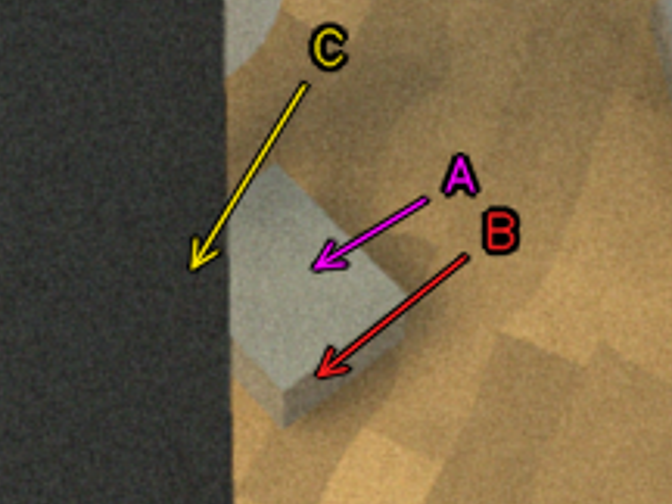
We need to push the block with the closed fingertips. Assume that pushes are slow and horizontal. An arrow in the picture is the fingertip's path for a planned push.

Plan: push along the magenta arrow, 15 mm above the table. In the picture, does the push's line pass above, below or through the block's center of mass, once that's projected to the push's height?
Through it

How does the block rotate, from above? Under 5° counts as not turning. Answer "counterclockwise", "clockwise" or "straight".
straight
